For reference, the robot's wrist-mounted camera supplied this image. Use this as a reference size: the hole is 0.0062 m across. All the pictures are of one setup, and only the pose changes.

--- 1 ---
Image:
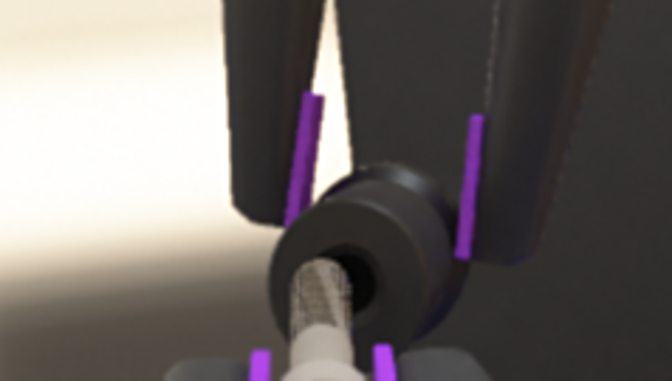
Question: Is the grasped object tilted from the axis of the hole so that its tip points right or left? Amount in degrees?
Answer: left, 12.6 deg
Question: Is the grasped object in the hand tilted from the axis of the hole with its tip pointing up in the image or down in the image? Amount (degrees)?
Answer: up, 12.0 deg
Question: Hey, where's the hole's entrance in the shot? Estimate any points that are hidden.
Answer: (346, 285)
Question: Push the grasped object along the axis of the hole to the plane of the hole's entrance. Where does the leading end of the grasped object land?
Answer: (323, 284)

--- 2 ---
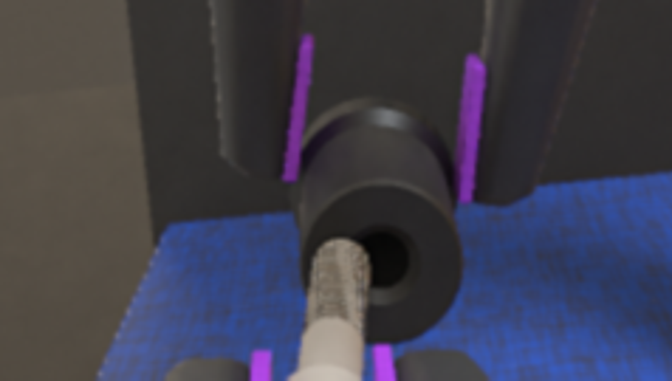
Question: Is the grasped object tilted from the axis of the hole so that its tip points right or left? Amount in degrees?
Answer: right, 3.7 deg
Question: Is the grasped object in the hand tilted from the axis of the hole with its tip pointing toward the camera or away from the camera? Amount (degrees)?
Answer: toward, 4.0 deg
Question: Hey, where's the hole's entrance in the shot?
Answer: (381, 264)
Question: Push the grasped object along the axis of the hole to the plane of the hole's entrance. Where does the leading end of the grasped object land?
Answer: (341, 264)

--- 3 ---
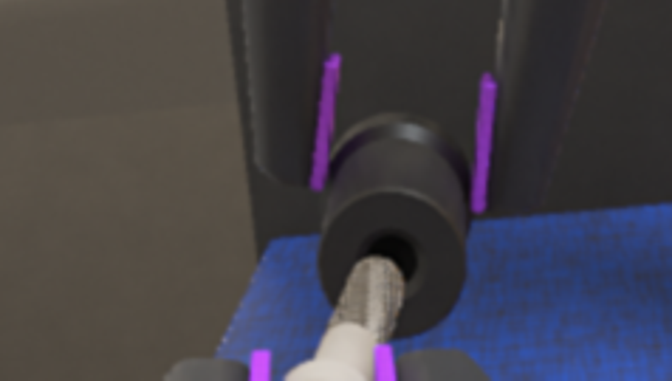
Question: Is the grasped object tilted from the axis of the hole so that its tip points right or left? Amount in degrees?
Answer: right, 6.0 deg
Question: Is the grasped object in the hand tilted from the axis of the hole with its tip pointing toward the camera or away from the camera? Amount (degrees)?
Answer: toward, 0.9 deg
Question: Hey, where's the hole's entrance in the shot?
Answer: (391, 264)
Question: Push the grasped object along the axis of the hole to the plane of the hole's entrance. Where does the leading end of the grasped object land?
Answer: (382, 233)

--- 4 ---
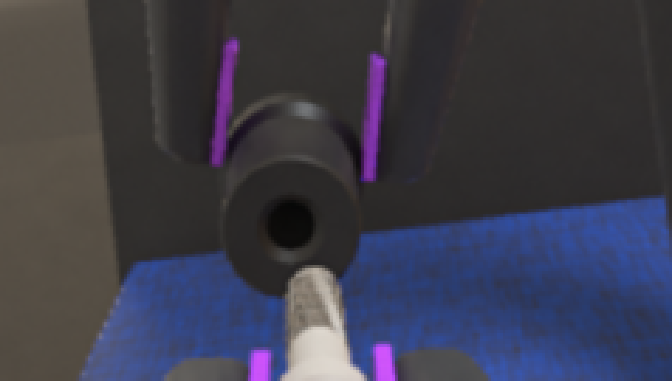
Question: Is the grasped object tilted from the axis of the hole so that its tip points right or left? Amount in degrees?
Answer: left, 0.8 deg
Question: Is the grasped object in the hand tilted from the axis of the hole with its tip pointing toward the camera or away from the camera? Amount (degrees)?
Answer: away, 1.2 deg
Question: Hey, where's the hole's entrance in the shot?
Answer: (290, 228)
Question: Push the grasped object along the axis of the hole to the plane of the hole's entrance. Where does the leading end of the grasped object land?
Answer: (310, 216)

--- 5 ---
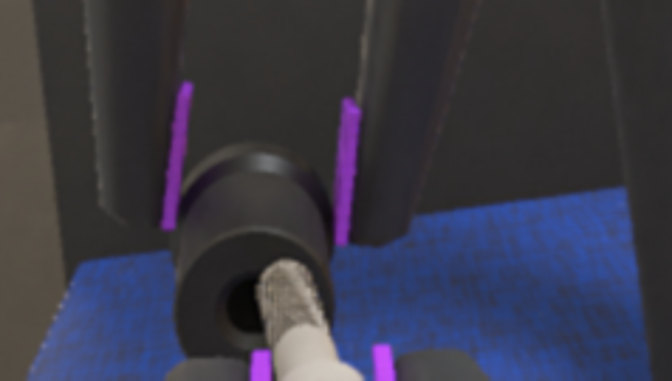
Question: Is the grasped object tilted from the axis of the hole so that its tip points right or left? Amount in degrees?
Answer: left, 4.4 deg
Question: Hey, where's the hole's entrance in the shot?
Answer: (254, 310)
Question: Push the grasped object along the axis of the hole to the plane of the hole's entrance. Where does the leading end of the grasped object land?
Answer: (284, 274)

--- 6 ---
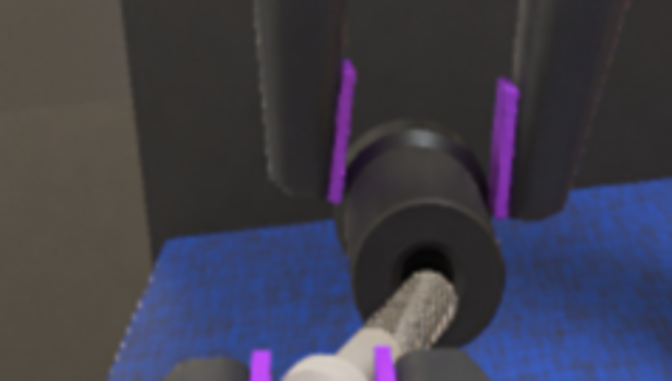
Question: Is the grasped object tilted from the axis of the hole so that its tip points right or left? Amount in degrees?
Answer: right, 21.9 deg
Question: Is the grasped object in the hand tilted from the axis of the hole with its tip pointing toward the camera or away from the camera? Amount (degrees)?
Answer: away, 8.0 deg
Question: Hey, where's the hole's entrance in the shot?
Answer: (428, 278)
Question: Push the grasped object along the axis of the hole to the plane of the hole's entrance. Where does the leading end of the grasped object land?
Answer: (421, 259)

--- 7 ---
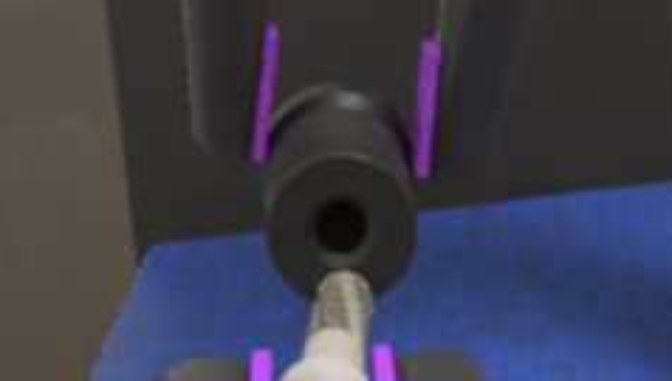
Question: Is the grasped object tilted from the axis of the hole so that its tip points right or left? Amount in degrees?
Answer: right, 4.7 deg
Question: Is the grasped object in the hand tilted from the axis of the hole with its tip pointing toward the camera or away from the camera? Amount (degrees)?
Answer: away, 3.4 deg
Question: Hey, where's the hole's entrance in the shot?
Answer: (341, 231)
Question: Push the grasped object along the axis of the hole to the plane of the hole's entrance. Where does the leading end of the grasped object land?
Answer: (341, 257)

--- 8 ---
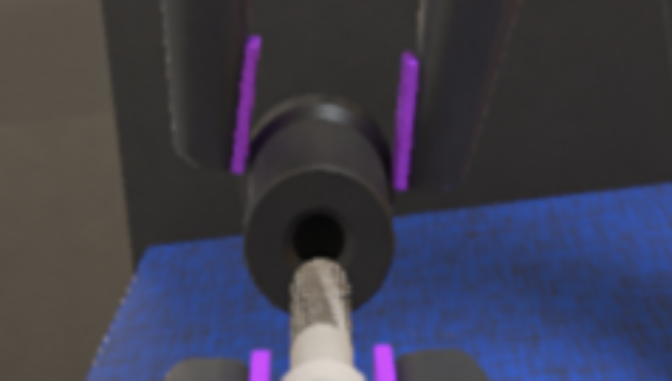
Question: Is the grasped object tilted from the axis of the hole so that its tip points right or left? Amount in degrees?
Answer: 0.0 deg
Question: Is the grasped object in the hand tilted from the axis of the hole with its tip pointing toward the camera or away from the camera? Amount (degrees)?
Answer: 0.0 deg
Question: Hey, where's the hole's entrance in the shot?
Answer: (318, 243)
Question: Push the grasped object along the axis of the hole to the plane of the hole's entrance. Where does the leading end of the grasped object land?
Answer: (318, 243)
